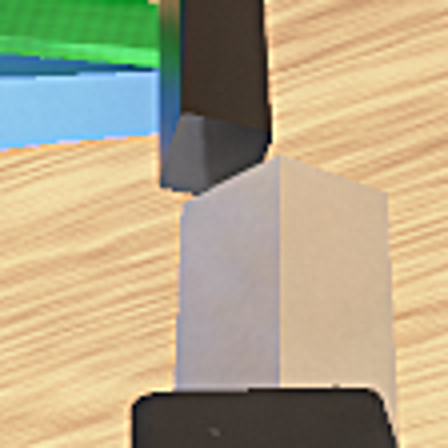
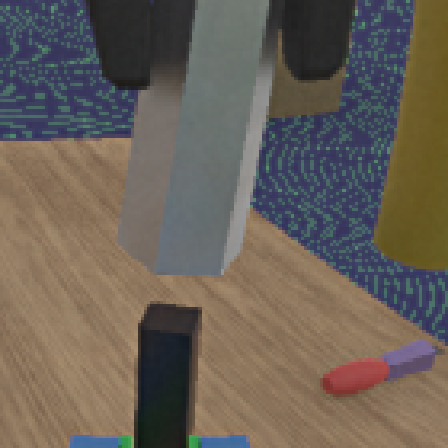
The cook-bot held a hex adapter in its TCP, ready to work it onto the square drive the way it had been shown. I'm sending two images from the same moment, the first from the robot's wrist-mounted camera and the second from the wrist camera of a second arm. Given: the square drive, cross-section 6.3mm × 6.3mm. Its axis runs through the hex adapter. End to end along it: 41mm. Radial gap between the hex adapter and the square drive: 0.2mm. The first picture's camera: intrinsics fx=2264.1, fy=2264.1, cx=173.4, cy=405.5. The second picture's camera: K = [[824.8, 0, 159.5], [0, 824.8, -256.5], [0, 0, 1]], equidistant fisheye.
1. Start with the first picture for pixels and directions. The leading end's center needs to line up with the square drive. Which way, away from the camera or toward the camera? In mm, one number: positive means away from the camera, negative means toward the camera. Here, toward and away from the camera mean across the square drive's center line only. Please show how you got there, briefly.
The first picture: leading end at (287, 237), square drive at (215, 160)
The second picture: leading end at (178, 250), square drive at (170, 317)
Let g be the gap along the axis, d the offset away from the first picture's camera, and s the offset to the right in the first picture
s ≈ 4.5 mm
In the first picture it looks 5.1 mm out along the axis: 0.6 g + 0.8 d - 0.02 s = 5.1
In the second picture it looks 8.5 mm out along the axis: 0.85 g + 0.06 d + 0.53 s = 8.5
Solving: g = 7.1 mm, d = 1.2 mm
Answer: -1.2
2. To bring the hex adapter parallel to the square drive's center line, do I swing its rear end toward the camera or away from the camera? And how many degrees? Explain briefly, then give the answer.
Leading end at (287, 237)
10 mm back along its center line: (288, 352)
If it were straight, that would be at (294, 340)
The difference has a component of 12.6 px away from the camera
At about 12.3 px/mm, that's 12.6 / 12.3 = 1.0 mm
Its rear end leans asin(1.0 / 10) = 6° that way, so its leading end points toward the camera
Answer: 6° toward
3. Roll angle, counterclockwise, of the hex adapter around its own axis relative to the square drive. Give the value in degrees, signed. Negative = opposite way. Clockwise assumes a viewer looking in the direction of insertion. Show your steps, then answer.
Across its leading end, its midline runs from (188, 202) to (384, 271)
Matched to the square drive, that would run from (182, 215) to (391, 259)
So it's rolled about 10° clockwise
Answer: -10
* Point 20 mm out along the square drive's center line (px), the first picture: (220, 360)
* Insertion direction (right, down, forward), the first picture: [0.00, -0.68, 0.73]
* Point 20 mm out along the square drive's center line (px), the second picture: (177, 168)
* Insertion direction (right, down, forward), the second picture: [-0.03, 0.99, -0.13]
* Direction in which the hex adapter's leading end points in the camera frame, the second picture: [-0.14, 0.99, -0.10]
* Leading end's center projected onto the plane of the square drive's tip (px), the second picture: (176, 298)
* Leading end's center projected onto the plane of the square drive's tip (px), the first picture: (283, 170)
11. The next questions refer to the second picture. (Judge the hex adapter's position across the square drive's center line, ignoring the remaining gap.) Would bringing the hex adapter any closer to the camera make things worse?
No
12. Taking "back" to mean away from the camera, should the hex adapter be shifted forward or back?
forward
